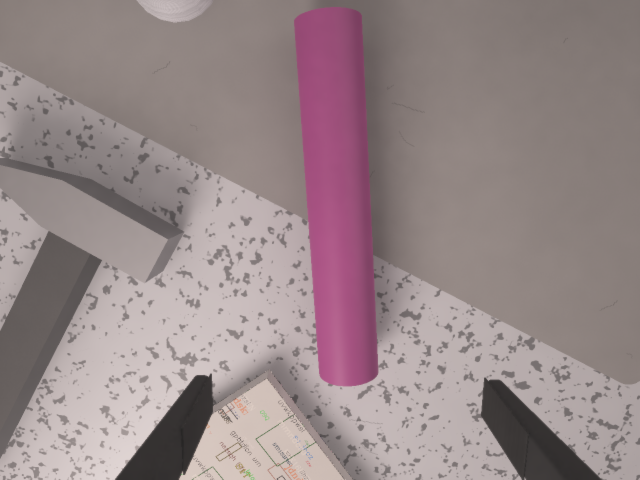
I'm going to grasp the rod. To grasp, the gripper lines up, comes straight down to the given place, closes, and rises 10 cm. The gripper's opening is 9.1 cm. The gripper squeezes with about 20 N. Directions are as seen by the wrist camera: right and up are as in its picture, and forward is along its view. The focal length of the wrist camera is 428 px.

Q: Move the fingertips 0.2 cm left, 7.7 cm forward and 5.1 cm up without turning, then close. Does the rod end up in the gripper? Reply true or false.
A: true

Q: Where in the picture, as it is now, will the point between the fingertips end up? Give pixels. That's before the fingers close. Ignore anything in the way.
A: (333, 241)

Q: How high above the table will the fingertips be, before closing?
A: 1.1 cm

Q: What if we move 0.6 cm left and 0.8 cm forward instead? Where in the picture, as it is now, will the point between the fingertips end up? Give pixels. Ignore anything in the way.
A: (330, 386)

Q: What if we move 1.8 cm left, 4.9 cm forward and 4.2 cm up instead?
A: (300, 262)

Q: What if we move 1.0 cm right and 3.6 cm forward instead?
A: (365, 363)

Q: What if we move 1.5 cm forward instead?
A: (344, 380)
